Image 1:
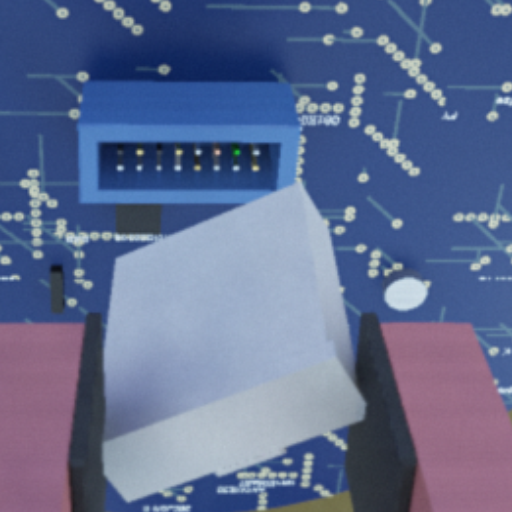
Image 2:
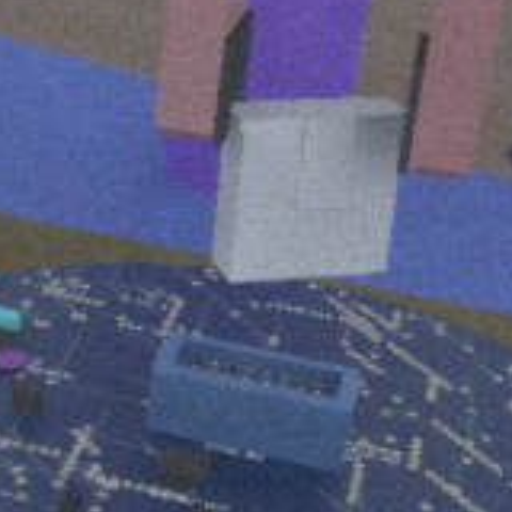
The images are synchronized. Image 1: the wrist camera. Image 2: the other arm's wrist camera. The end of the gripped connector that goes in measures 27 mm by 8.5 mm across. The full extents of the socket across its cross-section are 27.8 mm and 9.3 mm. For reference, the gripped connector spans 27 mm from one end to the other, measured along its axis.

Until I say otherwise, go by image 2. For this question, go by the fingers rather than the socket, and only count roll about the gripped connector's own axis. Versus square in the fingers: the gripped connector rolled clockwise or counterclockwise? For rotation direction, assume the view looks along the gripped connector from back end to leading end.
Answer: Counterclockwise
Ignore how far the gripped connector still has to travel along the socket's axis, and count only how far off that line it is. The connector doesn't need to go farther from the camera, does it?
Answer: No, it doesn't.
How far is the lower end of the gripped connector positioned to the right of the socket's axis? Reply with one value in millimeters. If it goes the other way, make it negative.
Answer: 3.7
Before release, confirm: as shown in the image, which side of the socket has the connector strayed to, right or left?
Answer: Right
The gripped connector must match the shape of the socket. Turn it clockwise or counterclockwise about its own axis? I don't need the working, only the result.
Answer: Clockwise
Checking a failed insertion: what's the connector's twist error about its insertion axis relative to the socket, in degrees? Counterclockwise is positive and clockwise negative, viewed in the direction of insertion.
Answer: 30°
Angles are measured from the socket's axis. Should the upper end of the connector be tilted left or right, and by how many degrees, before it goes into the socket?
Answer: Right, 3 degrees
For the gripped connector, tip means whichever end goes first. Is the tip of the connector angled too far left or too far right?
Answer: Too far right
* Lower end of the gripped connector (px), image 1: [220, 242]
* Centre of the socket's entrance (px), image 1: [188, 166]
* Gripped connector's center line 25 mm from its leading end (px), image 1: [225, 412]
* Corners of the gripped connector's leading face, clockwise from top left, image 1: [116, 257], [299, 180], [328, 227], [147, 300]
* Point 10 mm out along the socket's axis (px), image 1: [191, 212]
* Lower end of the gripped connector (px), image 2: [298, 268]
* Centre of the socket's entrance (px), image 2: [258, 368]
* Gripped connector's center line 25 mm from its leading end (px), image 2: [314, 122]
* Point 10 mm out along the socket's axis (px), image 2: [267, 315]
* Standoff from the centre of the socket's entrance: 18.4 mm
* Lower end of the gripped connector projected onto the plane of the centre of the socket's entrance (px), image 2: [281, 365]
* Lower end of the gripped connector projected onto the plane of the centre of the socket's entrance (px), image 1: [212, 153]
